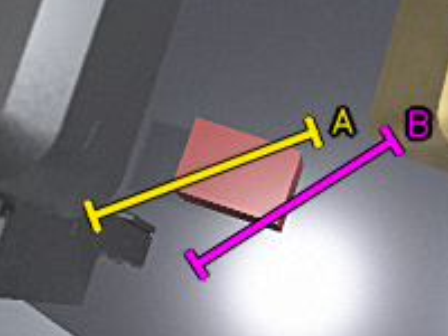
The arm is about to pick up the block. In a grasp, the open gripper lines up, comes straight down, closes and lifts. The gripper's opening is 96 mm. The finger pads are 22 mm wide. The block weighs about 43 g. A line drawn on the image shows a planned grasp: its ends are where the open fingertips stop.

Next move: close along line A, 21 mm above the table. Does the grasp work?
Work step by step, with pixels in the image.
Open fingertips: (92, 216) and (313, 132)
Way in: clear.
The fingers overlap it by 15 mm from their tips.
Width at the pads: 52 mm
Once gripped, the pads press on it head-on.
Weight: about 43 g
Center of mass: (240, 177), 6 mm horizontally from the middle of where it's gripped
The pads can hold that.
Answer: Yes
